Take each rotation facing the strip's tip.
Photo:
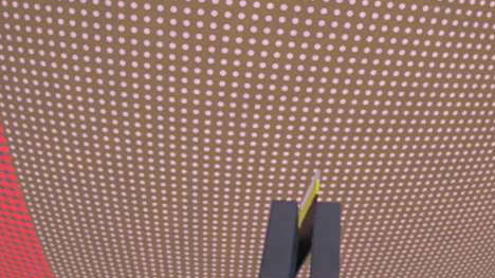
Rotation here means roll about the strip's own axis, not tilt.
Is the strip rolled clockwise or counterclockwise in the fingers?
counterclockwise
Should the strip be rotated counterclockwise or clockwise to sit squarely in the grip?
clockwise
